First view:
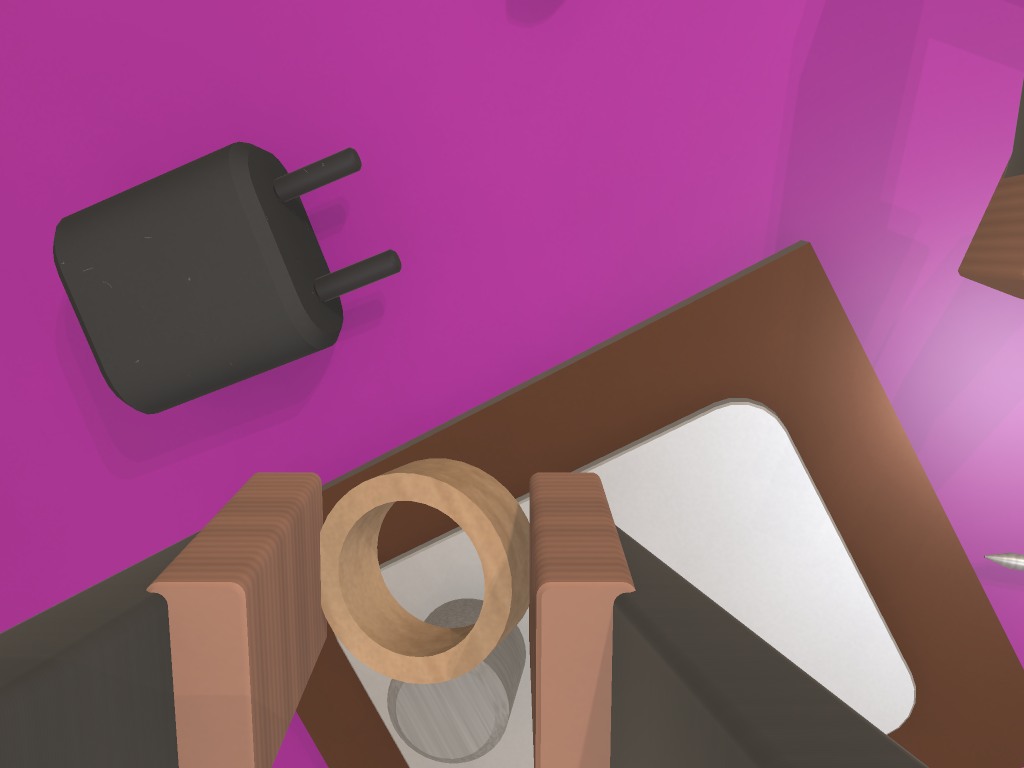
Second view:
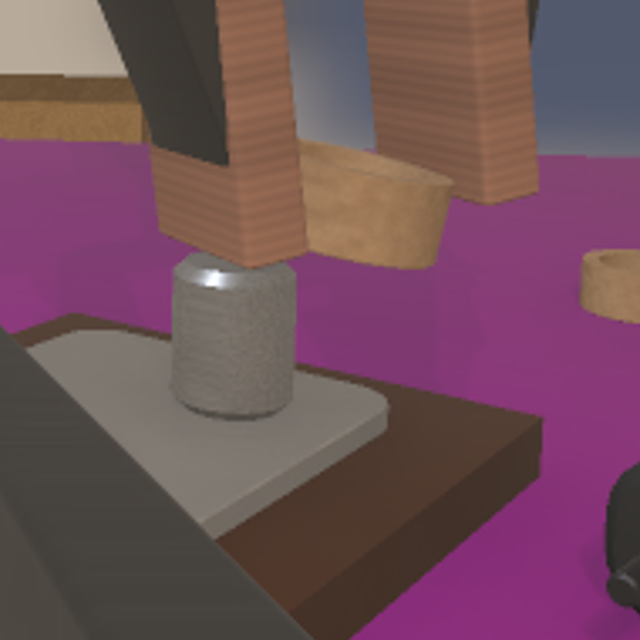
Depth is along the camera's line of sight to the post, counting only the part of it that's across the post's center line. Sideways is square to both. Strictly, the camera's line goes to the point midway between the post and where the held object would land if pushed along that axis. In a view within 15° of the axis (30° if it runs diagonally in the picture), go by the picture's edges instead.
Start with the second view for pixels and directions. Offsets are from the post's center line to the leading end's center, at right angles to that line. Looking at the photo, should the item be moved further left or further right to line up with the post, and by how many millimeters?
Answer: Further left, 14.7 mm
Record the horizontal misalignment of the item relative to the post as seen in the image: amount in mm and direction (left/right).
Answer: 14.7 mm right
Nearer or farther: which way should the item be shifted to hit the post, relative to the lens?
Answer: Farther
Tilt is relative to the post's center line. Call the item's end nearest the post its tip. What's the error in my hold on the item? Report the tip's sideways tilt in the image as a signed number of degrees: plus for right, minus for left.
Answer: -11°
